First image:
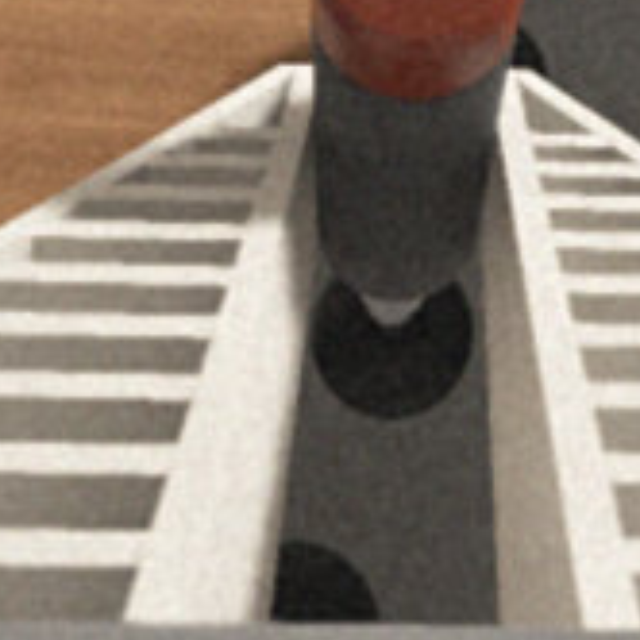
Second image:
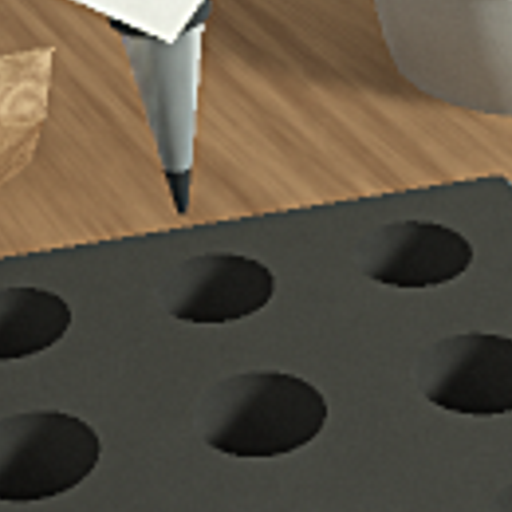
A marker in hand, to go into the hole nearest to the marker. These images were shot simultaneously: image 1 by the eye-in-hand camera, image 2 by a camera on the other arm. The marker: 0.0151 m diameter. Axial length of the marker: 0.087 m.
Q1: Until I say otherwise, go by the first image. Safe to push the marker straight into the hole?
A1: No. Swing the marker's back end 2 degrees farther from the camera, pivoting on its leading end. Shift the marker 0.42 cm farther from the camera. Then push it straight in.
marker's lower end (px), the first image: (389, 326)
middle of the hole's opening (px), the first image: (392, 330)
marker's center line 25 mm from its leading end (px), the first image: (395, 248)
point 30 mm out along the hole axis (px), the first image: (395, 232)
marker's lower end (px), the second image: (182, 212)
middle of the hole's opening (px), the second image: (214, 287)
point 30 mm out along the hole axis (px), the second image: (200, 116)
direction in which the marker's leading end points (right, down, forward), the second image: [0.10, 0.94, 0.33]
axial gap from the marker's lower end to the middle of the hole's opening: 1.47 cm
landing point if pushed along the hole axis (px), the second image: (189, 295)
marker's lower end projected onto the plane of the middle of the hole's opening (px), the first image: (388, 369)
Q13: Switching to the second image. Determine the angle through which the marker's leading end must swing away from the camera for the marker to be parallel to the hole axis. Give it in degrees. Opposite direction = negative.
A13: -2
